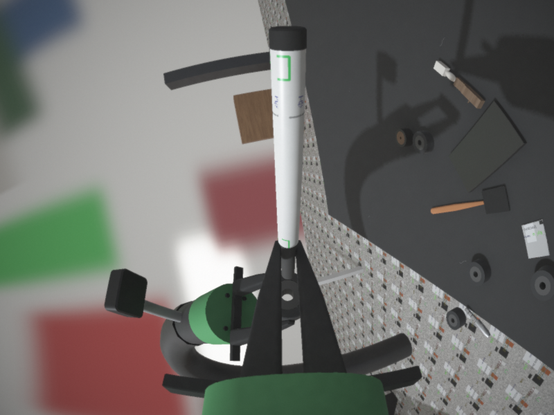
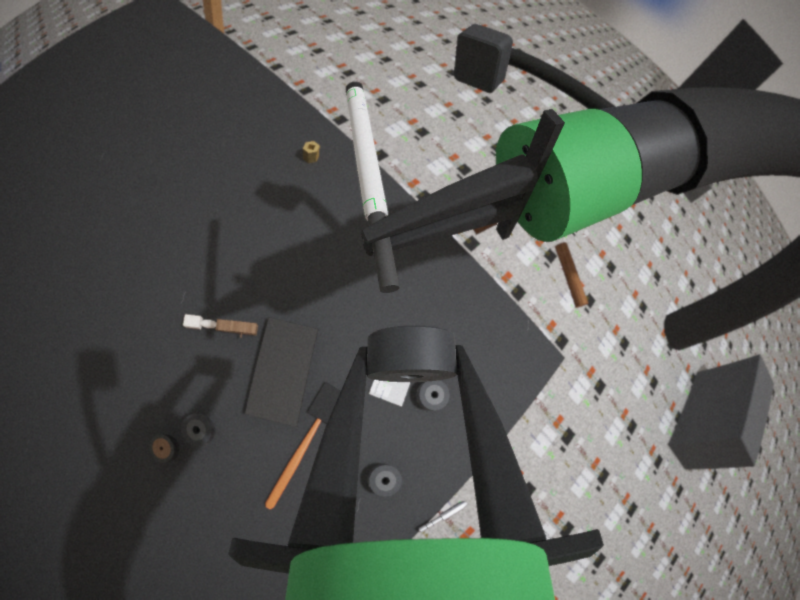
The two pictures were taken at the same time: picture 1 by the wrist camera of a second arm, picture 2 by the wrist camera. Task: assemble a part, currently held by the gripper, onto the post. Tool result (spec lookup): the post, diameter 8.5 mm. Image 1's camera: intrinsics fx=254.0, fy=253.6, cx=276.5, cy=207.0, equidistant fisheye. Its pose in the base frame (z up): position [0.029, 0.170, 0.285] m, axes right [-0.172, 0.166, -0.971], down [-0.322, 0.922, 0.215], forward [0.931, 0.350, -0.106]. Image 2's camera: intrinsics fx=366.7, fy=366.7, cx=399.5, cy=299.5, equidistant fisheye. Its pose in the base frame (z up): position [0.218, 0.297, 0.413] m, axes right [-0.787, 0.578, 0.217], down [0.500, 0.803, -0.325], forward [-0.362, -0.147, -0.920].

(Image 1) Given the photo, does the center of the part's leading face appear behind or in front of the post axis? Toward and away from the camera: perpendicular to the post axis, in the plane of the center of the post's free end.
in front
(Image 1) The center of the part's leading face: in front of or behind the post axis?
in front
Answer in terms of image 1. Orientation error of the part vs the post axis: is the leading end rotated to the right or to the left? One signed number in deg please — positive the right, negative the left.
1
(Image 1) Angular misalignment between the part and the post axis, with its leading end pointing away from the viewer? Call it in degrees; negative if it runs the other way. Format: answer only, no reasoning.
-10
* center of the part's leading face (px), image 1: [287, 294]
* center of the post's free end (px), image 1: [288, 273]
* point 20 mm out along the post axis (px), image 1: [287, 286]
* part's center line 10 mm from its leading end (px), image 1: [287, 297]
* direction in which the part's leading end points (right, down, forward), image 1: [-0.02, -0.56, -0.83]
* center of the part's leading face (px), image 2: [411, 337]
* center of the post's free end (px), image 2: [389, 289]
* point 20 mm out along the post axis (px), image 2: [397, 334]
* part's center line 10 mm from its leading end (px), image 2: [411, 361]
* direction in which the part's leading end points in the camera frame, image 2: [-0.01, -0.94, 0.34]
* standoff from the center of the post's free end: 22.2 mm
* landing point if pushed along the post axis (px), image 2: [401, 286]
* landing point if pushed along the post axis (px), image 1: [287, 280]
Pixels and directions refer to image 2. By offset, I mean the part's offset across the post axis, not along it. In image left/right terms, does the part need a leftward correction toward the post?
Yes
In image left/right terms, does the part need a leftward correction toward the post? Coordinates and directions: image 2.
Yes
